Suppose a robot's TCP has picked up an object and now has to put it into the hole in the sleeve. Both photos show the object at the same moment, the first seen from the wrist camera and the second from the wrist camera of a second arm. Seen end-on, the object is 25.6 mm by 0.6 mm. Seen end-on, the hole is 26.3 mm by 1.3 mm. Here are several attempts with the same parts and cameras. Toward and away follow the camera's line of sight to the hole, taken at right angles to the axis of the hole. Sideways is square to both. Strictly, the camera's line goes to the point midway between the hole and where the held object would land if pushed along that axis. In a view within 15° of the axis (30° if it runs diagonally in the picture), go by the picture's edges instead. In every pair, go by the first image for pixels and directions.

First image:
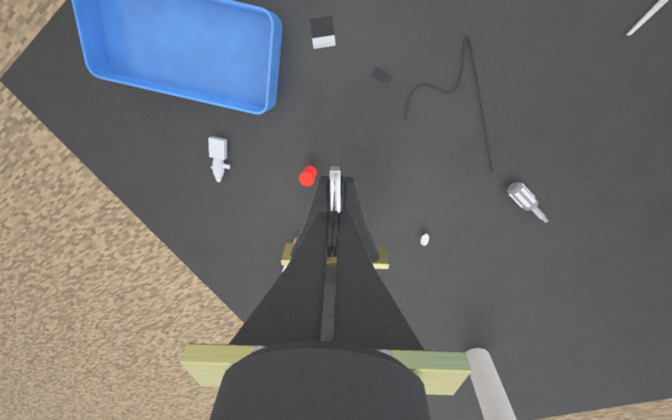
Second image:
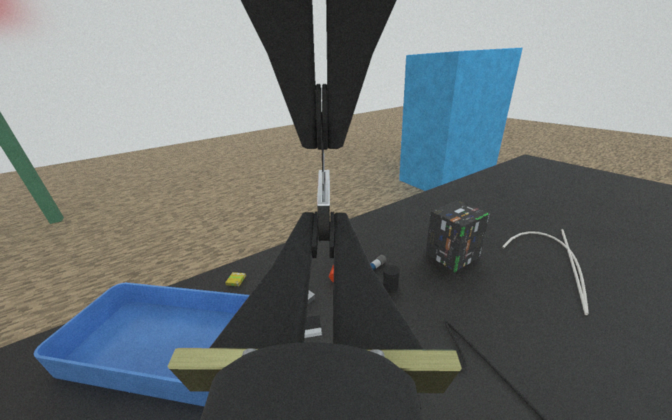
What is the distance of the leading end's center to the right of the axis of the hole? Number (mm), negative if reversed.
0.0
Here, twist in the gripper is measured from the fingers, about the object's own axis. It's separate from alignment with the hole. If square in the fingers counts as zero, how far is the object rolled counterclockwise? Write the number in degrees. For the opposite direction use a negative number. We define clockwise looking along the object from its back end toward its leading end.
0
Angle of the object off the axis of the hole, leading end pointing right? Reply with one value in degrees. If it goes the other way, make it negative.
0
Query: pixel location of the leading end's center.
(335, 199)
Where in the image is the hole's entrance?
(335, 193)
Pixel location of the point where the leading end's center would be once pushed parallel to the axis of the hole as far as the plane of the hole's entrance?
(335, 193)
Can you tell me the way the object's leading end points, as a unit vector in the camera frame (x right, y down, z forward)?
[0.03, -0.64, 0.77]

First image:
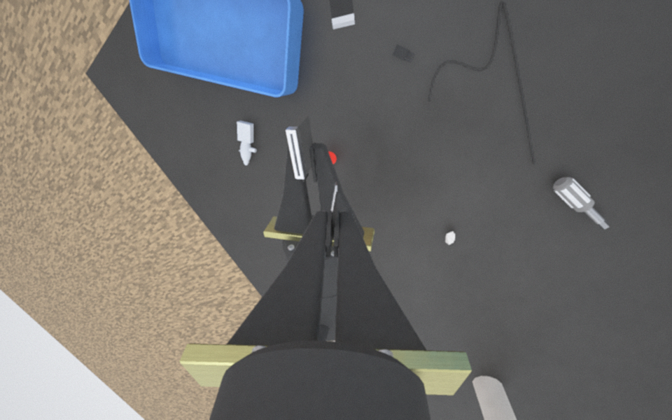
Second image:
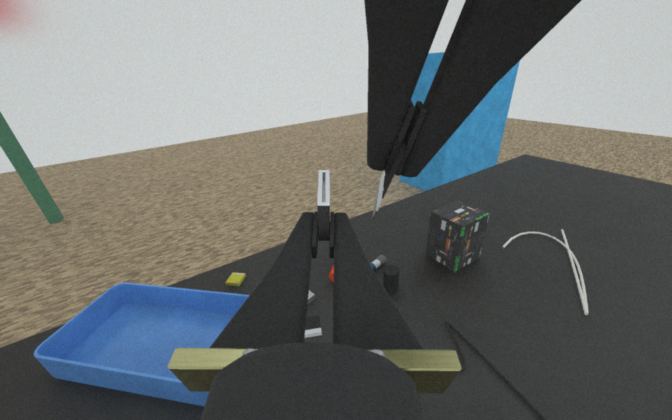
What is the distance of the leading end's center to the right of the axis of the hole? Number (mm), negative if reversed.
30.8
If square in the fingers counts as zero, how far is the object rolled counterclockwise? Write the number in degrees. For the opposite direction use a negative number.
-9
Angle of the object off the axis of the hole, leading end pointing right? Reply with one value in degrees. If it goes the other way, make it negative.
-12
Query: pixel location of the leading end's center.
(332, 200)
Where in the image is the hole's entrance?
(295, 156)
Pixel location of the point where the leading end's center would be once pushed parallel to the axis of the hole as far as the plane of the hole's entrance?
(336, 192)
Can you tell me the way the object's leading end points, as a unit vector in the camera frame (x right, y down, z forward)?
[-0.02, -0.61, 0.79]
